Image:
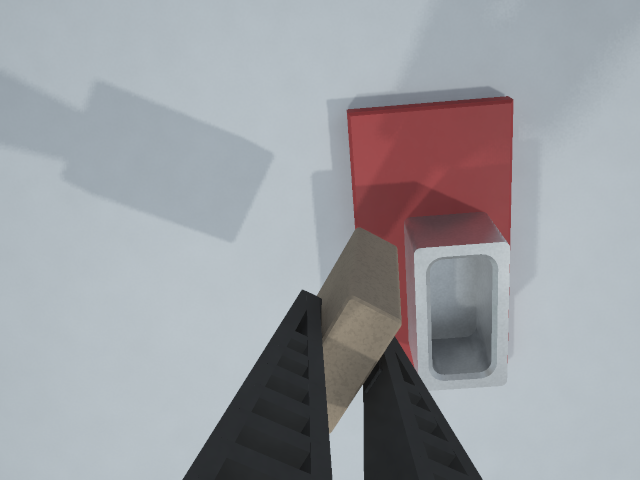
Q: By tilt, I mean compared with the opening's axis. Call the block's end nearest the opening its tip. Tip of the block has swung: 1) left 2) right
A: 2
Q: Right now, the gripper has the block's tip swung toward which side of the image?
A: Right
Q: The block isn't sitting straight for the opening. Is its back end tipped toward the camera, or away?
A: Toward
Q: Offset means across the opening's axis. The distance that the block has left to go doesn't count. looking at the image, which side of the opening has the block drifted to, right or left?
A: left
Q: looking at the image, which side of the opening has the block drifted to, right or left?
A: left
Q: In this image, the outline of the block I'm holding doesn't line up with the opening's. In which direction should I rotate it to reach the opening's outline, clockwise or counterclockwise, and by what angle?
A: Counterclockwise, 32°.
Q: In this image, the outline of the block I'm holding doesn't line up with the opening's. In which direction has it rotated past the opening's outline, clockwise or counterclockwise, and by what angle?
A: Clockwise, 32°.
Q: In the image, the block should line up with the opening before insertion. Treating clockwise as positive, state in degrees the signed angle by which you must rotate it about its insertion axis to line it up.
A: -32°
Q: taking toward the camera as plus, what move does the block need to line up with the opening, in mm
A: -22.4 mm
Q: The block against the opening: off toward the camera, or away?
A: toward the camera
